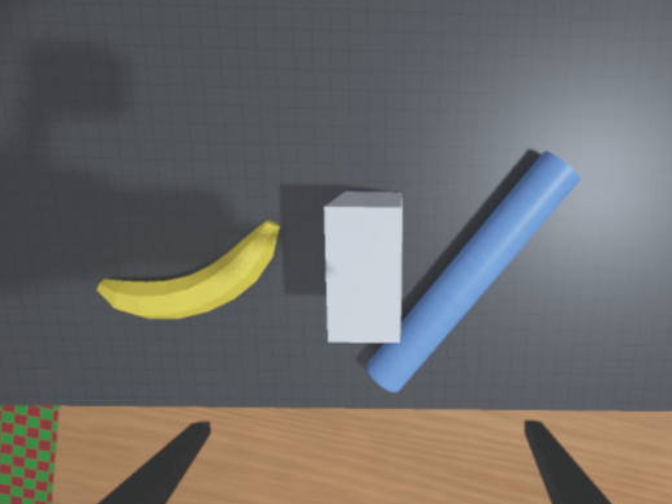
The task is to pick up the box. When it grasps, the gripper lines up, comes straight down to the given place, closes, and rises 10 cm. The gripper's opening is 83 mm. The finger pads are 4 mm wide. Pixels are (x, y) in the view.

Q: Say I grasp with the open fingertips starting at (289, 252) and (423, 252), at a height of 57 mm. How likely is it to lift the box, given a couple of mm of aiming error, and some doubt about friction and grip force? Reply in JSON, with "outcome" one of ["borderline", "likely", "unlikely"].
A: {"outcome": "likely"}
